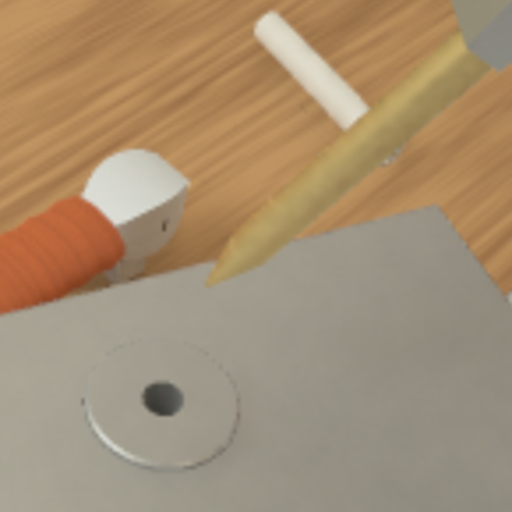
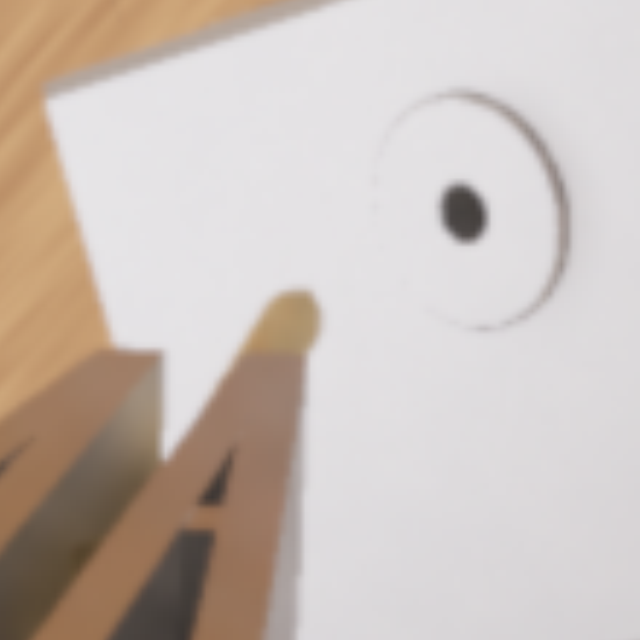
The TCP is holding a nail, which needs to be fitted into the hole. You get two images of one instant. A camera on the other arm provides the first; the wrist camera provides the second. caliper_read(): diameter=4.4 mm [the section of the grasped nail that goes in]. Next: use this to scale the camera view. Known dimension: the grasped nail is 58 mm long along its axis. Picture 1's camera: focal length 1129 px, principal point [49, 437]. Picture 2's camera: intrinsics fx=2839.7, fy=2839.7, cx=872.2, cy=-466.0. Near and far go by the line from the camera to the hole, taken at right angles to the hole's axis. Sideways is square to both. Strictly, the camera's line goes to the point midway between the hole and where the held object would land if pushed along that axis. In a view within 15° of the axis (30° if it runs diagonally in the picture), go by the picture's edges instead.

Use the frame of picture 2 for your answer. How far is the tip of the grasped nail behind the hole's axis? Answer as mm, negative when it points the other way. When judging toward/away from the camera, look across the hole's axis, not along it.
-2

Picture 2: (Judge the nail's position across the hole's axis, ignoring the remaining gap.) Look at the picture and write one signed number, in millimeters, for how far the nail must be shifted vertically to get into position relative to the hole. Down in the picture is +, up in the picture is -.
-1 mm

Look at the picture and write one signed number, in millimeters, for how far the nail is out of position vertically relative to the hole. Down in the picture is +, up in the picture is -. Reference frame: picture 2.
+1 mm

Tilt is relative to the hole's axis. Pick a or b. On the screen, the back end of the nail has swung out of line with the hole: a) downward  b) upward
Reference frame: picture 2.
a

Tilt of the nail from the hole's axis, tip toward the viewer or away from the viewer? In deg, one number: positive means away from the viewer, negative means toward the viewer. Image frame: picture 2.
29
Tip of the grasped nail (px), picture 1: [207, 284]
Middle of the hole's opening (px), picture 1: [162, 398]
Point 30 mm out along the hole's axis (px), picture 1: [205, 216]
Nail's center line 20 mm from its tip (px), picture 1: [350, 158]
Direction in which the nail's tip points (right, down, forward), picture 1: [-0.55, 0.48, 0.68]
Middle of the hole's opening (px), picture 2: [463, 213]
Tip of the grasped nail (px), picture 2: [308, 291]
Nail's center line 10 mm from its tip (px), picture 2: [282, 336]
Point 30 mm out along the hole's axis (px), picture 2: [191, 331]
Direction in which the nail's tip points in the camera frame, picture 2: [-0.03, -0.04, 1.00]
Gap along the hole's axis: 20 mm
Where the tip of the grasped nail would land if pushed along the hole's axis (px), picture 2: [482, 215]
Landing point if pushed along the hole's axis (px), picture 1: [178, 398]

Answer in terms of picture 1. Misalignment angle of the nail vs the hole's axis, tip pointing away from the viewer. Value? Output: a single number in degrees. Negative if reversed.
-10

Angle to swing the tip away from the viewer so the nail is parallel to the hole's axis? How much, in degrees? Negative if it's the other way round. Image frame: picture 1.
10
